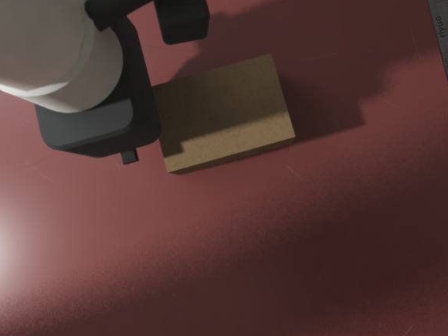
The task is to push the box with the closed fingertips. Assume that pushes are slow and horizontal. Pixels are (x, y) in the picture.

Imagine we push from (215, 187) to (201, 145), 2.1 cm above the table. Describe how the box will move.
It slides, and turns clockwise by about 20° (seen from above).
